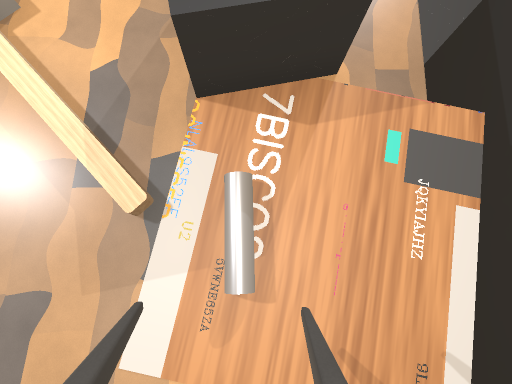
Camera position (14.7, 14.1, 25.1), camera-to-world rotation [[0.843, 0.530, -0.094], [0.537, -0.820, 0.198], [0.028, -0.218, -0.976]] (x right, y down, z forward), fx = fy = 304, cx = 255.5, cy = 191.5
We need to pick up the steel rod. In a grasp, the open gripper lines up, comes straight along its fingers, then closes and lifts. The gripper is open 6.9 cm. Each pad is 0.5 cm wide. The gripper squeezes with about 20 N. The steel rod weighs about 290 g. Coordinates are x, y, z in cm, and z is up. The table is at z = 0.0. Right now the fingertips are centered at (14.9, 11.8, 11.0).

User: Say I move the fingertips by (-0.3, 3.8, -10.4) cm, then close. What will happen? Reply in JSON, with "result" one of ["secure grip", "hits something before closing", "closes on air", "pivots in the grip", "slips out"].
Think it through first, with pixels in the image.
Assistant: Open fingertips: (212, 242) and (299, 245)
Their height above the table: 0.6 cm
Way in: clear.
The fingers overlap it by 2.1 cm from their tips.
Width at the pads: 2.3 cm
Once gripped, the pads press on it about 10° from head-on.
Weight: about 290 g
Center of mass: (239, 231)
The pads can hold that.
Answer: {"result": "secure grip"}

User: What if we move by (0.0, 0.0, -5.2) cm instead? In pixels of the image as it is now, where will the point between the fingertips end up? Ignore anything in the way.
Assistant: (229, 294)

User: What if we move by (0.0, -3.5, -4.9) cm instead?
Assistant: (195, 348)
